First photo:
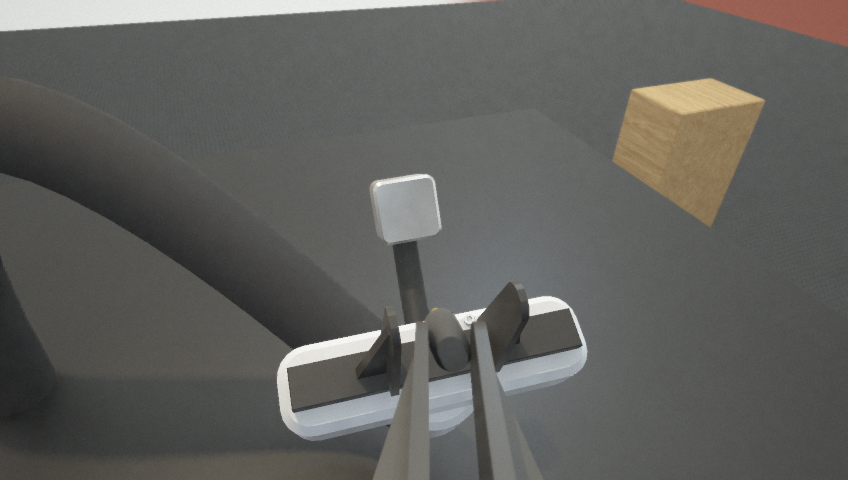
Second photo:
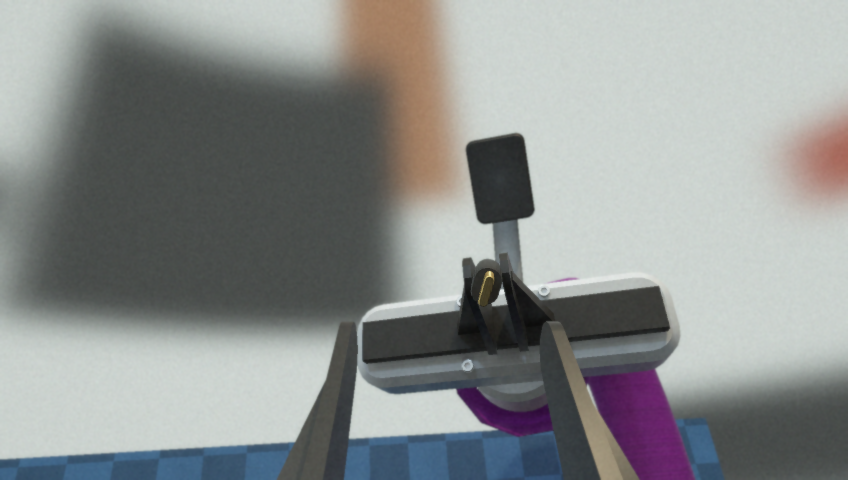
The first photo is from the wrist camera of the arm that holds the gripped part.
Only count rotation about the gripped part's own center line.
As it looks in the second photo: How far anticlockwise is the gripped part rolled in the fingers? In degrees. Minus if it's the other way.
-24

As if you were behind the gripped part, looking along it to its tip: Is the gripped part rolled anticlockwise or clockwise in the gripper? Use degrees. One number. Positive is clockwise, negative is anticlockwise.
-24

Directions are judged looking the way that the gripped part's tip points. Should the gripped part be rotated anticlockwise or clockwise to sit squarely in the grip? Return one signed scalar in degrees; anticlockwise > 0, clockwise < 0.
-24
